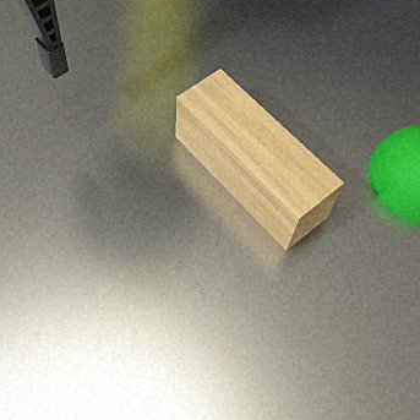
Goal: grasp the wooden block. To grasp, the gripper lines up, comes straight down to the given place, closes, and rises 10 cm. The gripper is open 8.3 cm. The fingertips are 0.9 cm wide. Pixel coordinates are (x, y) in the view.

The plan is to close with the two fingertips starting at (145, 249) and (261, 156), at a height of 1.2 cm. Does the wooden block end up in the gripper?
No.
